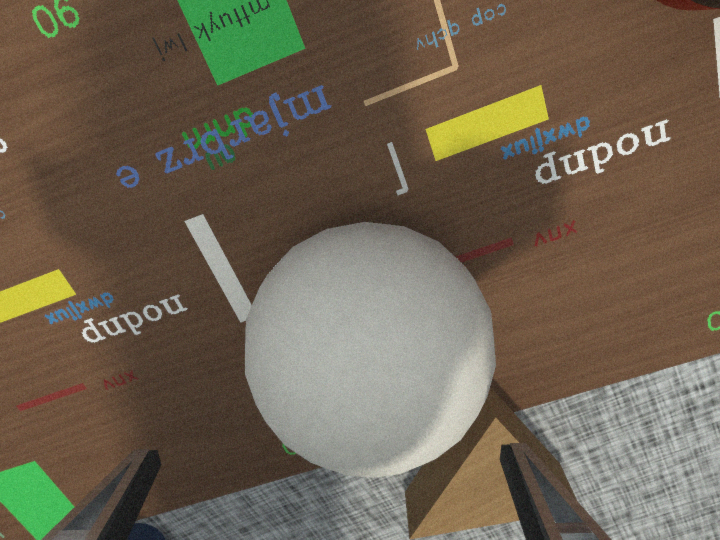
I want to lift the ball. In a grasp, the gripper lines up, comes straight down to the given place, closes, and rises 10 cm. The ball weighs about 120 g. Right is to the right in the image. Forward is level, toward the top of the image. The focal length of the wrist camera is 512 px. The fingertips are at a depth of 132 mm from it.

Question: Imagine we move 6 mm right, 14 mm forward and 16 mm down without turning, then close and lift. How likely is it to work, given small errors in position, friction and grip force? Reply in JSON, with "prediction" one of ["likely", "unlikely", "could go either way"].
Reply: {"prediction": "could go either way"}
